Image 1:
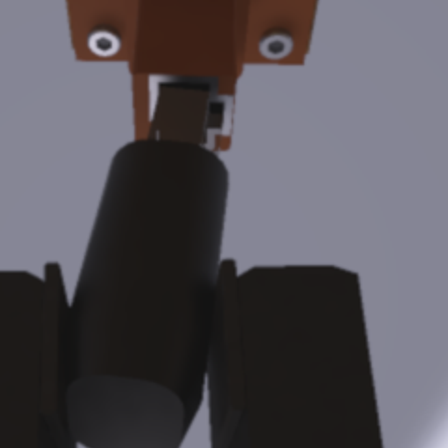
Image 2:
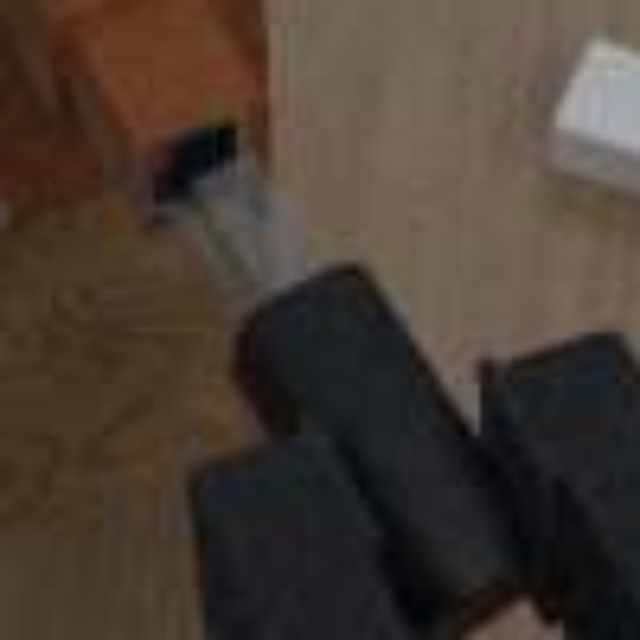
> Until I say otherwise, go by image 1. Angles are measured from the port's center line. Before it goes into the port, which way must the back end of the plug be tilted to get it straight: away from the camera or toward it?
The back end must be tilted 10° away from the camera.

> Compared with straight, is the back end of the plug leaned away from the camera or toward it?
Toward the camera

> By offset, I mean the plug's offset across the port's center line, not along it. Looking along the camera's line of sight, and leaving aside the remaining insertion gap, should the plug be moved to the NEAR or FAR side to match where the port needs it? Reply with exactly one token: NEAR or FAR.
FAR

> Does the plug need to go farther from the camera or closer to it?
Farther from the camera, by 0.8 mm.

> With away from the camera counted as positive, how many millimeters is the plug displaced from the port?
-0.8 mm

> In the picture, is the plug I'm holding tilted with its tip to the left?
No

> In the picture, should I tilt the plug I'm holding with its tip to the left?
Yes

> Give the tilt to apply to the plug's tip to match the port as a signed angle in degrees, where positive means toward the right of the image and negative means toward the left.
-5°
